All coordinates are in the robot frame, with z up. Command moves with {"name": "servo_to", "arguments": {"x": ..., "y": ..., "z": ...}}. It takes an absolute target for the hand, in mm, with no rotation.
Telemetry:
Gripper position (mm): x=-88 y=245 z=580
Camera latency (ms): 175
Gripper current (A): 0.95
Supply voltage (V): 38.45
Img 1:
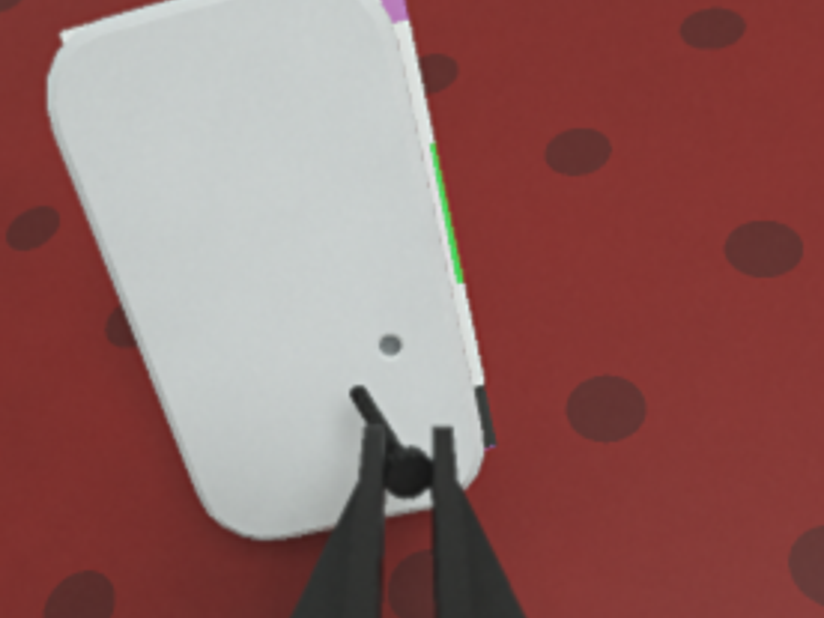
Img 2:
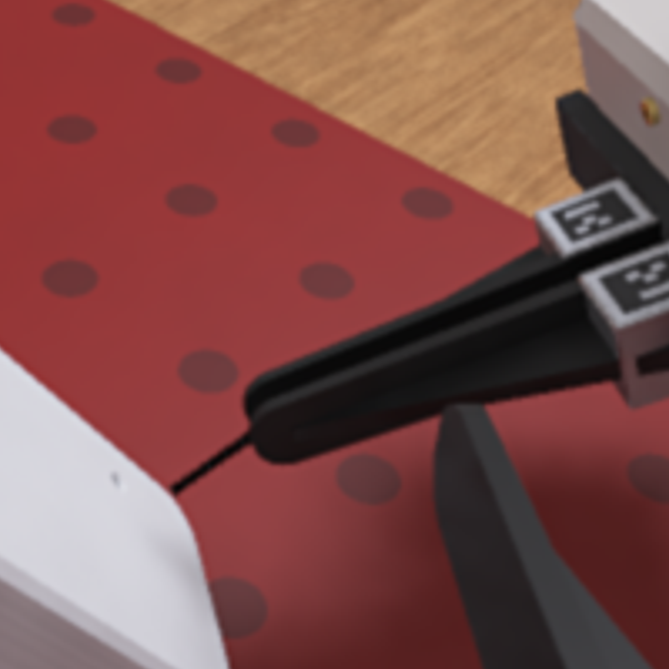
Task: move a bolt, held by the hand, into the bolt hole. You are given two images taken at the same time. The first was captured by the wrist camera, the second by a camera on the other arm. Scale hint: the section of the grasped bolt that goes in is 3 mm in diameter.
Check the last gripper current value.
0.95 A

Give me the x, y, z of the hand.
x=-88 y=245 z=580
